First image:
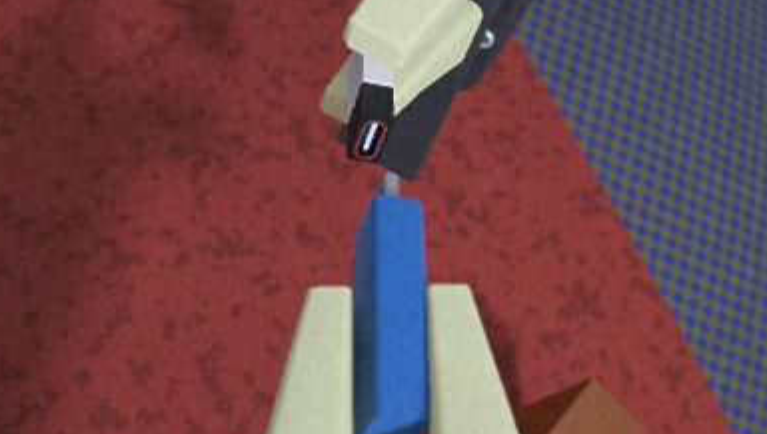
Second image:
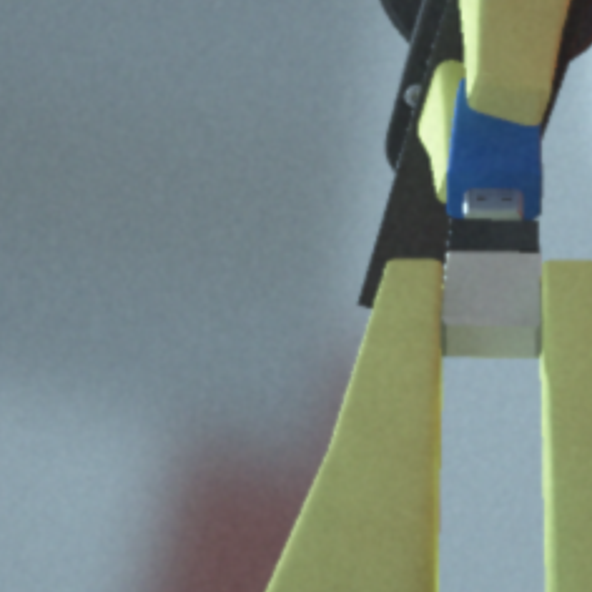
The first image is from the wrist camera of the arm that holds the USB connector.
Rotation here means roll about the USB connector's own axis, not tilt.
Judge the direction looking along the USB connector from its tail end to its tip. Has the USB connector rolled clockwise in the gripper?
yes
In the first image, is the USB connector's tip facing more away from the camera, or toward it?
away
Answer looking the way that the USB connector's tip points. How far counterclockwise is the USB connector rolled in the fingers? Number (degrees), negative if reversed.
-16
